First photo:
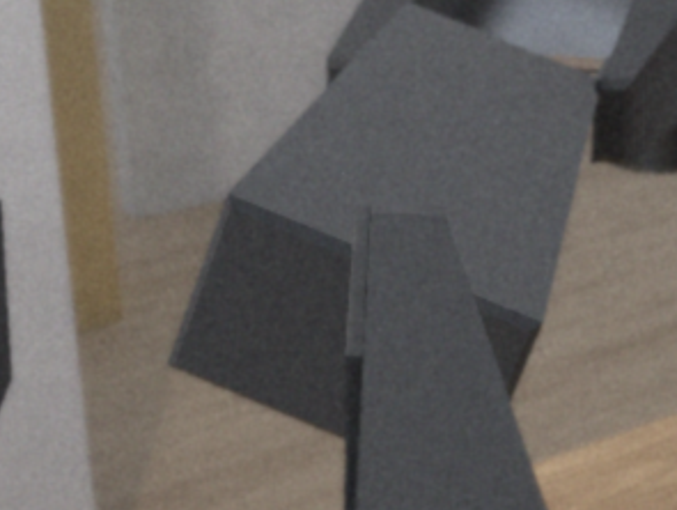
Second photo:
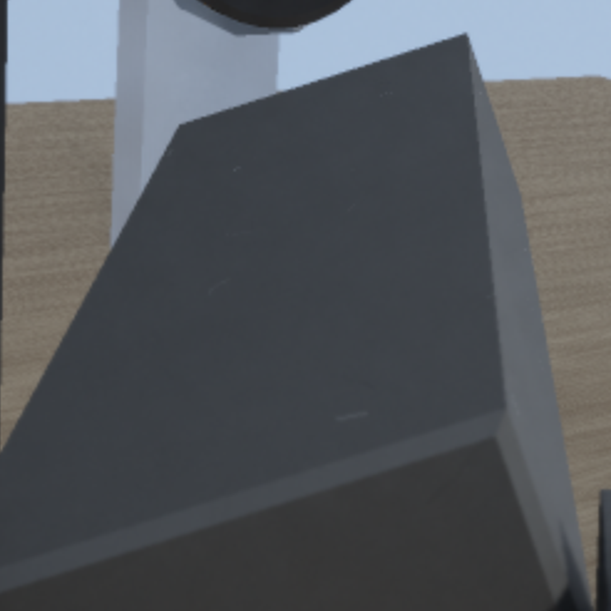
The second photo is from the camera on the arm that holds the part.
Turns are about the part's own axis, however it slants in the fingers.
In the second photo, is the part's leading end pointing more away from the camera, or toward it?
away
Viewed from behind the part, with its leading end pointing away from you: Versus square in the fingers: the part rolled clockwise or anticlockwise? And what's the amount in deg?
anticlockwise, 19°
